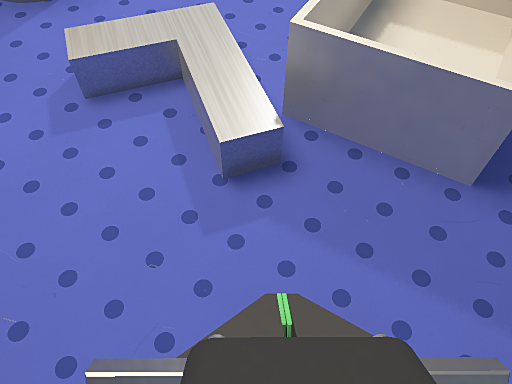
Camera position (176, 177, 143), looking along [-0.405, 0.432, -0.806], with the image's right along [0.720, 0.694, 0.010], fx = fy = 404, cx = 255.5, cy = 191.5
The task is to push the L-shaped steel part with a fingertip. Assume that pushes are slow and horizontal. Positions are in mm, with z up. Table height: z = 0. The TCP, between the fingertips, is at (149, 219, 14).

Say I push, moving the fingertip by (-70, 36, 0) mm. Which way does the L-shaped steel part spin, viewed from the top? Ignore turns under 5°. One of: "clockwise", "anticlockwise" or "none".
none
